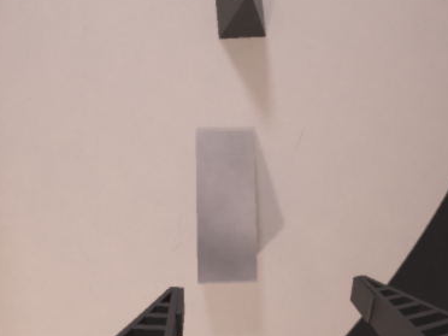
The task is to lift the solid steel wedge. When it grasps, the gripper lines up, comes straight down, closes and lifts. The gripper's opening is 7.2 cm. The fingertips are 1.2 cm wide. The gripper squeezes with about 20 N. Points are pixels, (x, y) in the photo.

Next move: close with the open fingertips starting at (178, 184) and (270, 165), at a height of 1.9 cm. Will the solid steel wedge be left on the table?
Yes
